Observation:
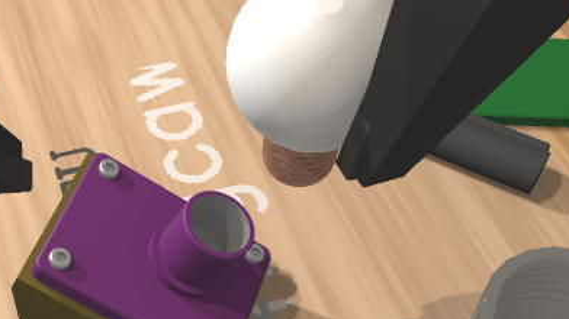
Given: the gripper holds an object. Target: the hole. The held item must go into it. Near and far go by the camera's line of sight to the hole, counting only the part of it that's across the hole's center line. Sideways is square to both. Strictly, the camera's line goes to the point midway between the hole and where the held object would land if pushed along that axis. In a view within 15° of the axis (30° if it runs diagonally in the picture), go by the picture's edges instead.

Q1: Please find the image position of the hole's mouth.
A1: (220,223)
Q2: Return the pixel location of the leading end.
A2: (298,155)
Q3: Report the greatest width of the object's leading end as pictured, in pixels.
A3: 68
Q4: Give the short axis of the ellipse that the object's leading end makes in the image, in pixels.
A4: 59
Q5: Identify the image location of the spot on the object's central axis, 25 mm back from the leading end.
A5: (310,96)
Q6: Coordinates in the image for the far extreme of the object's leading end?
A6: (316,130)
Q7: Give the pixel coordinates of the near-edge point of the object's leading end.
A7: (280,181)
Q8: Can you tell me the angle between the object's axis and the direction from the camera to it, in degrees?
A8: 28.9
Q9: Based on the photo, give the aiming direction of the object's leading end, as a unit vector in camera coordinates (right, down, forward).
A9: [0.06, 0.33, 0.94]
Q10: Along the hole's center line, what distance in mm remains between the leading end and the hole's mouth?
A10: 43 mm
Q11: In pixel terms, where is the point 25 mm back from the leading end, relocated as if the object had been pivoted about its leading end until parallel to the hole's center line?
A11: (359,88)
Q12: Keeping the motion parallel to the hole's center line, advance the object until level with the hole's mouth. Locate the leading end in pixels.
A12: (218,244)
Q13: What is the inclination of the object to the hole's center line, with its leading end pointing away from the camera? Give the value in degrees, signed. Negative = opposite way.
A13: +21.2
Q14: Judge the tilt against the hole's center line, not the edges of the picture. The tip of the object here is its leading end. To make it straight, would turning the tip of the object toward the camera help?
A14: Yes
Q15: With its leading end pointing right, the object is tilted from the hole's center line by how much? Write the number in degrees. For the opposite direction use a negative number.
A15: +14.9
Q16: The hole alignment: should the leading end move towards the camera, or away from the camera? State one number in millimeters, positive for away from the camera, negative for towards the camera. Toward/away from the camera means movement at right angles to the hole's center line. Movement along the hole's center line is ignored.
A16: +6
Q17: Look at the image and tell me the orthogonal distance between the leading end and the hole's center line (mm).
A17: 7
